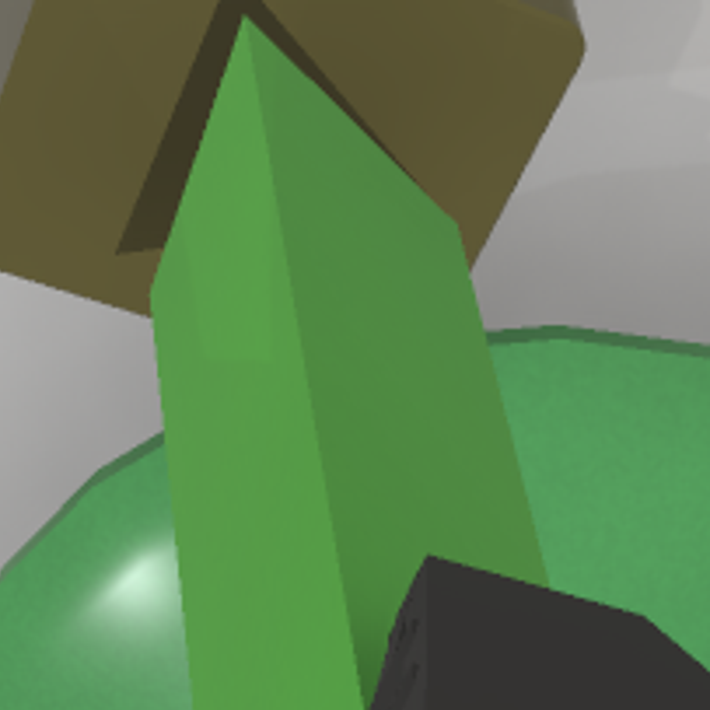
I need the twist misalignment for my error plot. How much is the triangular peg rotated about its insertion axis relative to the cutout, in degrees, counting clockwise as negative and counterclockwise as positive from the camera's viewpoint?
3.8°
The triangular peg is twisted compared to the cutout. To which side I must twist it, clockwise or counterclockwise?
Clockwise
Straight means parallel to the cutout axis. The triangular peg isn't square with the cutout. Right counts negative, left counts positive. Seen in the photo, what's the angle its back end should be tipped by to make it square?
2.7°
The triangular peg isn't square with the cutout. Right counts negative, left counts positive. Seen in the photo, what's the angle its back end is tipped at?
-2.7°
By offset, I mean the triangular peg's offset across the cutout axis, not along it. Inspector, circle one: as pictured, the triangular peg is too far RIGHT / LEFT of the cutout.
Right
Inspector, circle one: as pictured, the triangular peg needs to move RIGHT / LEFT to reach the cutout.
Left
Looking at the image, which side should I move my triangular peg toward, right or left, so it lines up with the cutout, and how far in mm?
Left, 1.3 mm
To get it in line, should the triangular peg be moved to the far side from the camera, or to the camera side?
To the far side from the camera, 1.4 mm.
